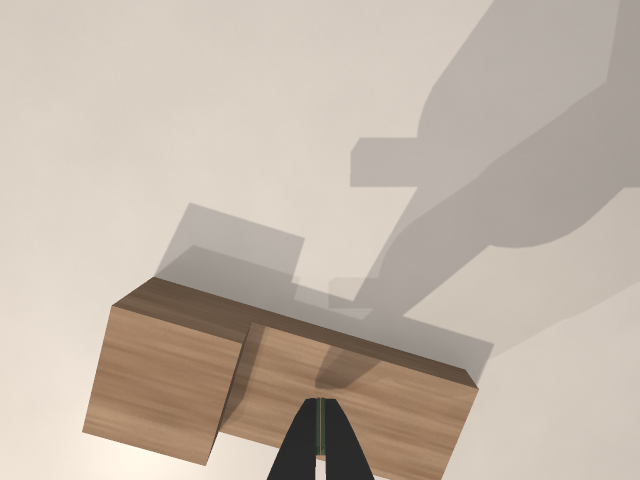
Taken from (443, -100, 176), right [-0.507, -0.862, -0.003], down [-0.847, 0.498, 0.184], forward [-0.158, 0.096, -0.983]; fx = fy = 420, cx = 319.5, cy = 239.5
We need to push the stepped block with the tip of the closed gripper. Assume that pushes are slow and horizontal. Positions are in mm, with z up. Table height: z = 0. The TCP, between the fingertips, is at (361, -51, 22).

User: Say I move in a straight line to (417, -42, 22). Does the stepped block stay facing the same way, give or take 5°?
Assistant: No
